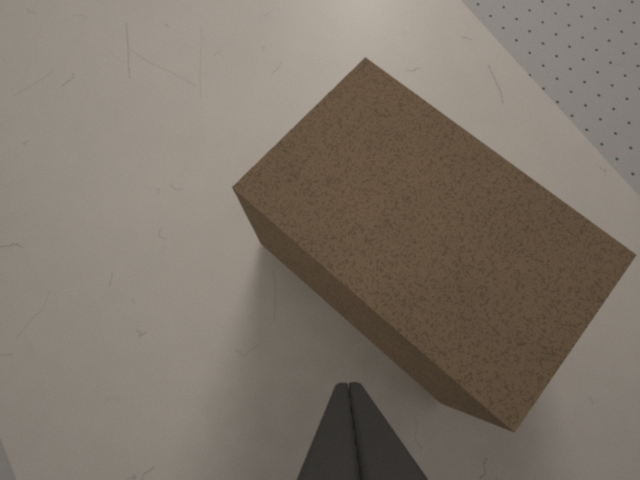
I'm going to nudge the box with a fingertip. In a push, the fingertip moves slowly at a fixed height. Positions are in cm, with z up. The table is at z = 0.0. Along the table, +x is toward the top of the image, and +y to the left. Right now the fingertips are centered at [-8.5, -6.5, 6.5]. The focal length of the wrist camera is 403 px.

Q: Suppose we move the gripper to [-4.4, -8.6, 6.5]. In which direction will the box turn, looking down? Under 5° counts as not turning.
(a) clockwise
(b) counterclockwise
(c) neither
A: c

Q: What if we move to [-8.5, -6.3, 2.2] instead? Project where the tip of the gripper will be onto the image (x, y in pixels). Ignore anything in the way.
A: [336, 378]
